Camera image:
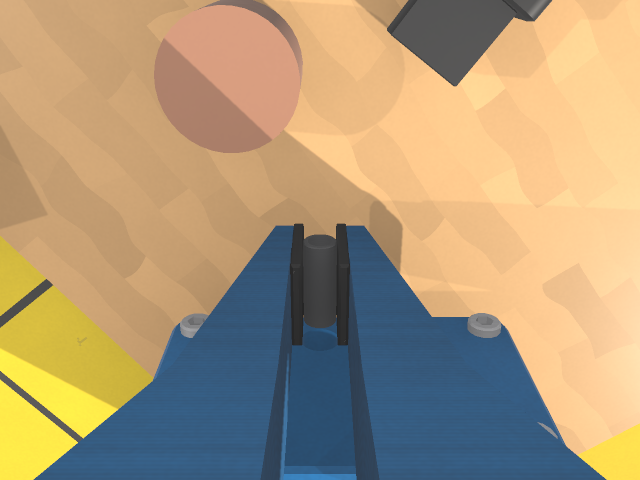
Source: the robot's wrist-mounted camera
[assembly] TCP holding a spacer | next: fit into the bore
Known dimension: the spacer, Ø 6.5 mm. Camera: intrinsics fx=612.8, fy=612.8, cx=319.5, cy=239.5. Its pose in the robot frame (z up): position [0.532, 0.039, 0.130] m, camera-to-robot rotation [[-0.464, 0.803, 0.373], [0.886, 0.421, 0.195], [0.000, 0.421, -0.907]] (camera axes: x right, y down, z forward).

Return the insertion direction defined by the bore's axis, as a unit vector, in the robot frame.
[0.89, 0.46, 0.00]

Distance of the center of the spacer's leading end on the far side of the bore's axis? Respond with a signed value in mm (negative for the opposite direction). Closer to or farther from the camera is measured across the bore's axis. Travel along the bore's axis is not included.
-0.5

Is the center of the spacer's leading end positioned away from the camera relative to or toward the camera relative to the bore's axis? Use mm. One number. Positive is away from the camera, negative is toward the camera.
-0.5

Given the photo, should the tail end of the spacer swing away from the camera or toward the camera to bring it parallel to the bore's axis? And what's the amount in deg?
0°

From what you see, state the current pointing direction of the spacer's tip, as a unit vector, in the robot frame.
[0.88, 0.47, 0.00]

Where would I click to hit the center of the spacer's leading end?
(320, 319)

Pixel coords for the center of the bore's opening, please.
(320, 339)

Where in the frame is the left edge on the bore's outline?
(300, 339)

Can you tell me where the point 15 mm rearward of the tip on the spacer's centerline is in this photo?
(319, 252)

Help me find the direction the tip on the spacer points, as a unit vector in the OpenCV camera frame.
[0.00, 0.91, 0.42]

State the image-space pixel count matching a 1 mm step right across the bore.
4.9

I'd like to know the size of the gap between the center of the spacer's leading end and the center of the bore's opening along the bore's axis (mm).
5.2 mm

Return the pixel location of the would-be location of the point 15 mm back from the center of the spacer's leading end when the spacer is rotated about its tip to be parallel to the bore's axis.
(320, 252)

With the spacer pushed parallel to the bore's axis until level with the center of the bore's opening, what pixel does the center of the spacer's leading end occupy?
(320, 340)
